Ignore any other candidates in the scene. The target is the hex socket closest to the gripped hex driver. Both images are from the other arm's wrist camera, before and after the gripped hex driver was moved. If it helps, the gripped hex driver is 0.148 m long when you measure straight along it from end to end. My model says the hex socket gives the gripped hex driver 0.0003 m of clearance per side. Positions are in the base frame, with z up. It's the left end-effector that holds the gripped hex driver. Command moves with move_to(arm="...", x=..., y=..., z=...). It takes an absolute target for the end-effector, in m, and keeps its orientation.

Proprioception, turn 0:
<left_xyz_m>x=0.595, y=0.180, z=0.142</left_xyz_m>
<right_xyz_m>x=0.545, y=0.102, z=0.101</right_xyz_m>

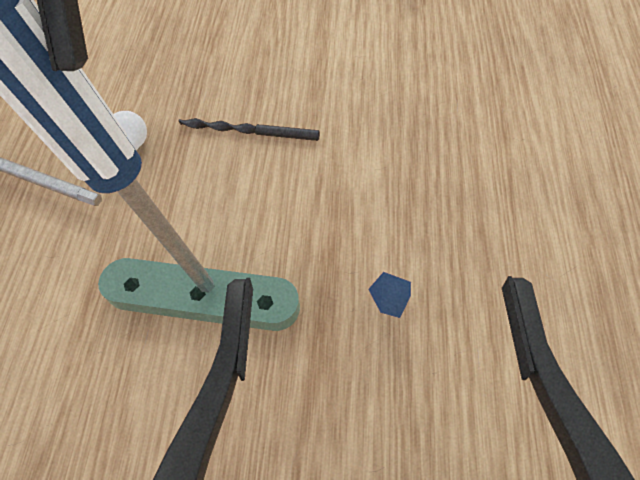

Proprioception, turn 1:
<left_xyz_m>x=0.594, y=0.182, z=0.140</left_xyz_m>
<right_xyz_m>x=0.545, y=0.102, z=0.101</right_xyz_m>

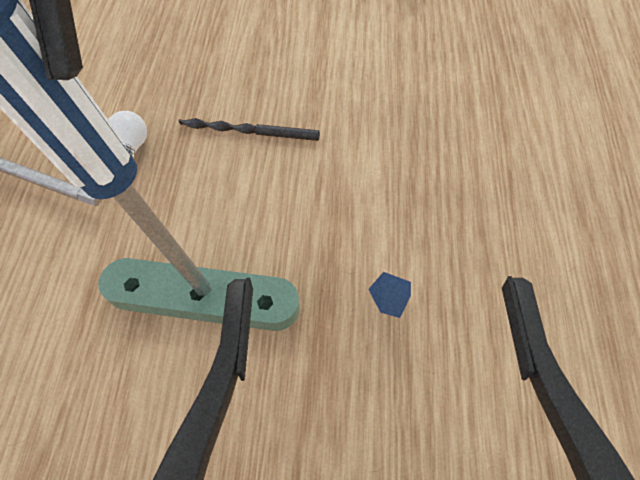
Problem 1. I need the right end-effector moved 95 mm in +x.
move_to(arm="right", x=0.640, y=0.102, z=0.101)

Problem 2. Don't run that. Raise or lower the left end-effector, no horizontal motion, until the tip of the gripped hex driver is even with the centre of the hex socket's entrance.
move_to(arm="left", x=0.594, y=0.182, z=0.139)
